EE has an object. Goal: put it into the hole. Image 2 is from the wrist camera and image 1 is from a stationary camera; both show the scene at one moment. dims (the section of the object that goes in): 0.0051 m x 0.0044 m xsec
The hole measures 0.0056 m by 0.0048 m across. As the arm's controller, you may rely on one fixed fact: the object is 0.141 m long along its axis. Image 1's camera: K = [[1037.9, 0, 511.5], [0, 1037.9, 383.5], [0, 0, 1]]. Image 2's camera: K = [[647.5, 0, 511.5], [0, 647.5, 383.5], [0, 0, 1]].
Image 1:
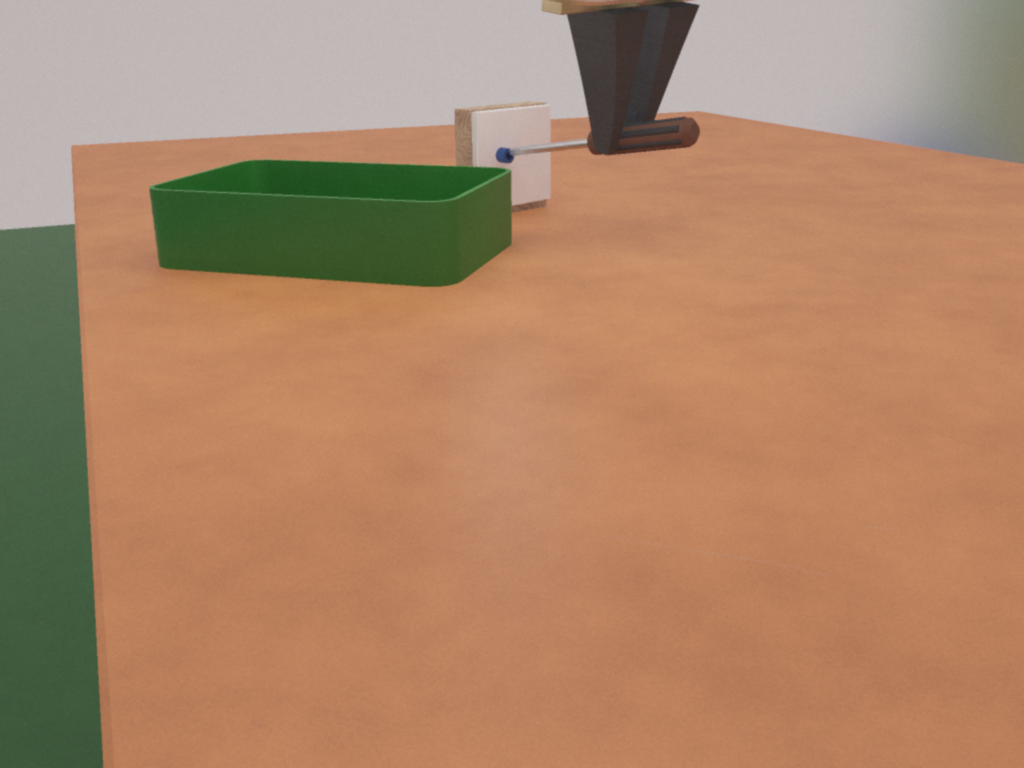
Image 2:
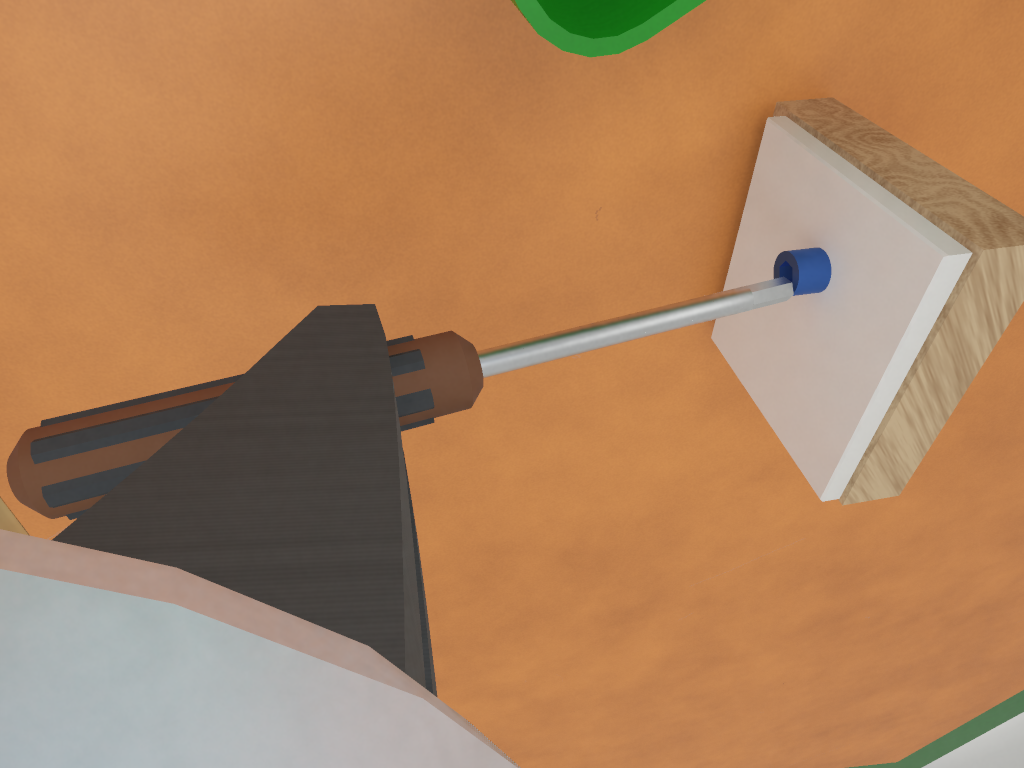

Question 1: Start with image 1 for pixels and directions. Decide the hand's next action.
Tilt the object's back end 9° toward the bottom of the picture, pivoting on its tip. Turn it 3° clockwise, as seen from its back end. Move the object 3 mm toward the bottom of the picture and 1 mm toward the viewer. Then guide it straight in.
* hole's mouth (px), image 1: [509, 156]
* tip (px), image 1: [511, 151]
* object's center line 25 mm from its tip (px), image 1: [539, 148]
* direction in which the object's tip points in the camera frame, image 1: [-0.68, -0.09, 0.73]
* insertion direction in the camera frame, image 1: [-0.68, -0.25, 0.69]
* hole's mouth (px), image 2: [785, 273]
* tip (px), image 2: [786, 288]
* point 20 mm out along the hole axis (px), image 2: [695, 284]
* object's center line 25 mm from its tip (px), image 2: [681, 314]
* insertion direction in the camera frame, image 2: [0.98, -0.13, 0.13]
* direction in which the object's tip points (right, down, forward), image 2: [0.94, -0.24, 0.25]
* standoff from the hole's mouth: 1 mm
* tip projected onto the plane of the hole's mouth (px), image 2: [788, 288]
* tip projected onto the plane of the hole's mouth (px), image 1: [511, 151]
